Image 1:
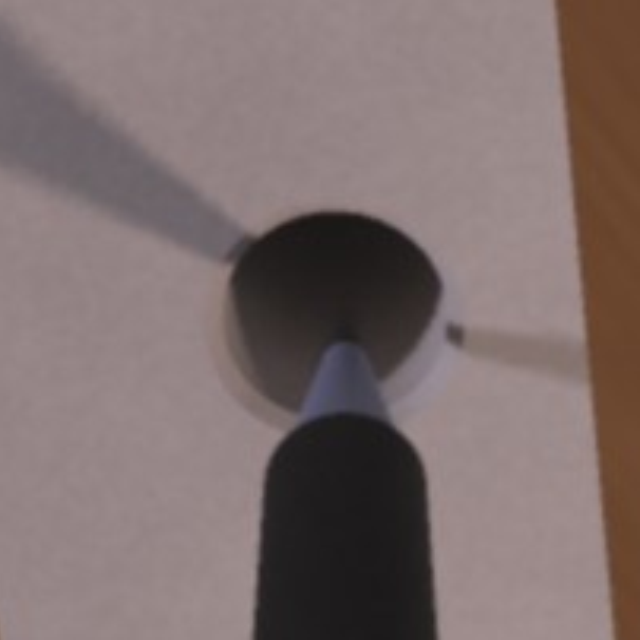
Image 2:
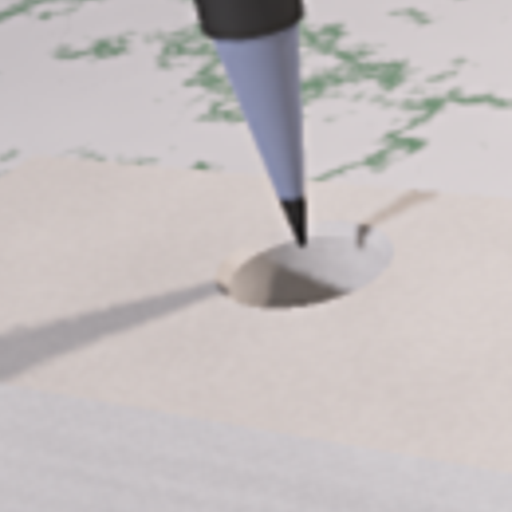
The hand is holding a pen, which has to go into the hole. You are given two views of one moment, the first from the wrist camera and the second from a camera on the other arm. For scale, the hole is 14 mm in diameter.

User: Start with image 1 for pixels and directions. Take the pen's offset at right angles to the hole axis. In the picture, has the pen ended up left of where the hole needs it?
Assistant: No

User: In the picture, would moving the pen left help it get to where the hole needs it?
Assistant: Yes
